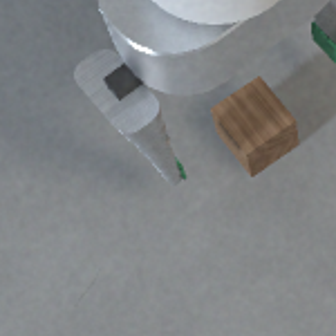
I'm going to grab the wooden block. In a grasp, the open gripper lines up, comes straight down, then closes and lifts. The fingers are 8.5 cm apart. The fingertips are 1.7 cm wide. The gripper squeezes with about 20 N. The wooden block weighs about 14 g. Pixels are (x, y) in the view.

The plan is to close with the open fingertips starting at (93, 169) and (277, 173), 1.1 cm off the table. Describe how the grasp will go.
A finger catches its edge, and pushes it aside.
